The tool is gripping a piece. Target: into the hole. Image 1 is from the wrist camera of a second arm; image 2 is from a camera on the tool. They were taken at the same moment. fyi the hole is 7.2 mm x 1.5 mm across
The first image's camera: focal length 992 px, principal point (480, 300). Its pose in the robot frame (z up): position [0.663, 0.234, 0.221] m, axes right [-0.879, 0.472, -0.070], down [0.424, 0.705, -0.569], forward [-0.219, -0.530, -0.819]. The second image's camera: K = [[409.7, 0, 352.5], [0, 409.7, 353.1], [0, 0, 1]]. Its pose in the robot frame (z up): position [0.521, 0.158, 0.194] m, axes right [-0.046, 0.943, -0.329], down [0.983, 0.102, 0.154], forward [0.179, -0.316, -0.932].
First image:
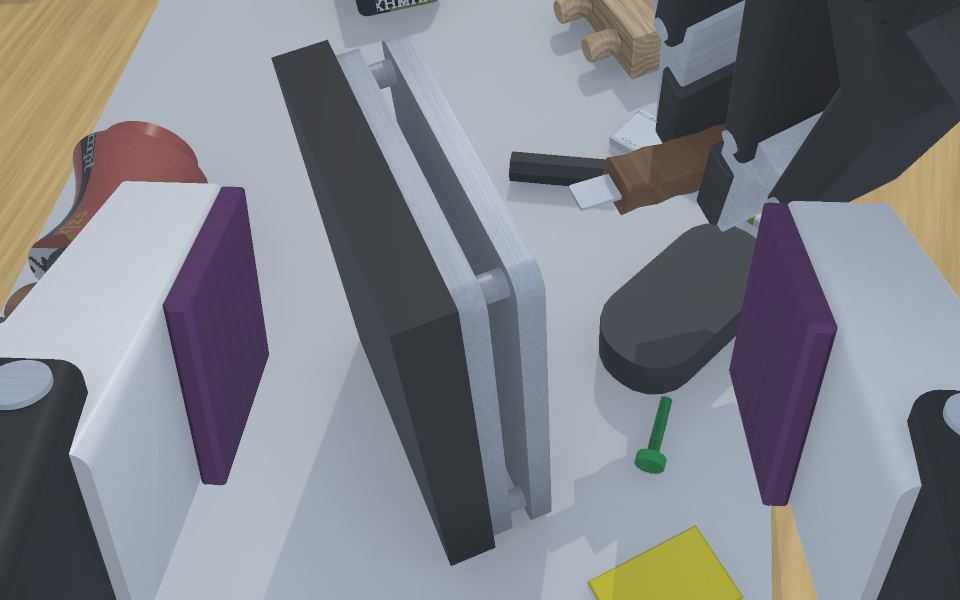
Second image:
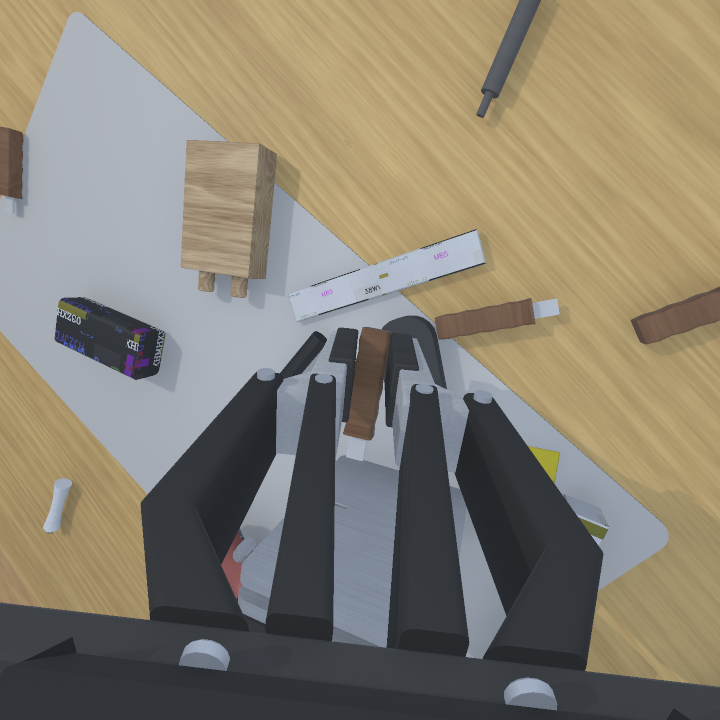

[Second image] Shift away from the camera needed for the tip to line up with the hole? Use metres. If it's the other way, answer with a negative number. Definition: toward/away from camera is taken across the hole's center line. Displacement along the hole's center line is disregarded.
0.0094
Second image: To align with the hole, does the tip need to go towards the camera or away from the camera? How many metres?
0.0094 m away
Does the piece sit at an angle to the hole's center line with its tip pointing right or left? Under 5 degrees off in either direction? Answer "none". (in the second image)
none
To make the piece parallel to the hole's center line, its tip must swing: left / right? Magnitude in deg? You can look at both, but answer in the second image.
1 degree right
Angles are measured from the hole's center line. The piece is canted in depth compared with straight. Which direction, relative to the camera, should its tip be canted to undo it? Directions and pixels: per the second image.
Away from the camera
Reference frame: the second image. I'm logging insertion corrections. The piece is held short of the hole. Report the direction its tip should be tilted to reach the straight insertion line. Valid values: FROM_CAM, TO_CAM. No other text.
FROM_CAM
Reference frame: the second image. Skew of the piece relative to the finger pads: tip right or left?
Left
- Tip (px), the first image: (574, 198)
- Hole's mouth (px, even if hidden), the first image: (456, 243)
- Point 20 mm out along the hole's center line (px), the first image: (538, 214)
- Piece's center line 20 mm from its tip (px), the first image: (655, 174)
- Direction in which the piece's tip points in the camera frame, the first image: [-0.92, 0.30, -0.24]
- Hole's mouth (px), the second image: (338, 505)
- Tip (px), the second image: (354, 458)
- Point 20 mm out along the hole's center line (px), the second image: (345, 461)
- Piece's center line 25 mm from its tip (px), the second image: (365, 395)
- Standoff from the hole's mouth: 0.0265 m
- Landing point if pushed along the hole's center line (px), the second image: (344, 519)
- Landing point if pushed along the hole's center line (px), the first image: (462, 239)
